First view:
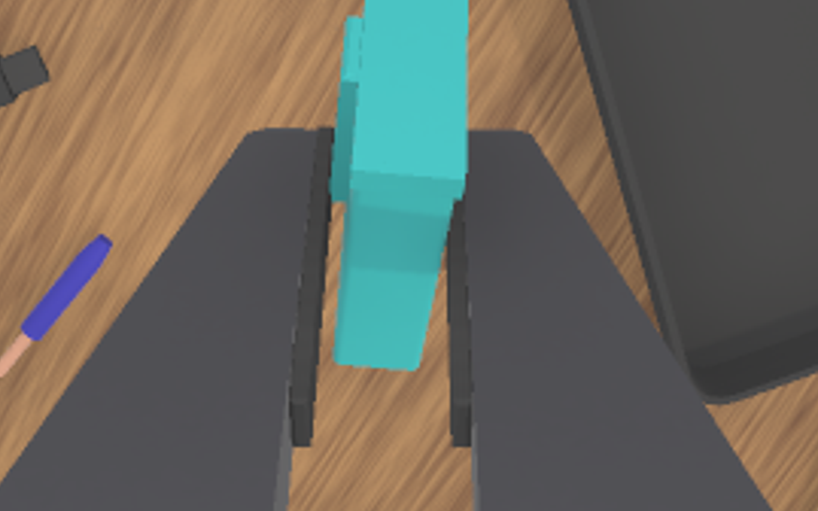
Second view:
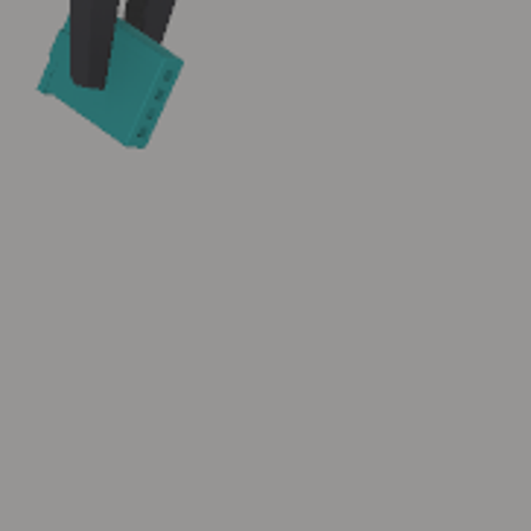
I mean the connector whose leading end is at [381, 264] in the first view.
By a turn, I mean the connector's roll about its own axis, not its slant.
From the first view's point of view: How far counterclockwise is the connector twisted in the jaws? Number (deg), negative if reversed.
-1.9
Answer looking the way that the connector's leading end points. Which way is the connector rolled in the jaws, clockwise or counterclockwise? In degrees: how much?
1.9 degrees clockwise
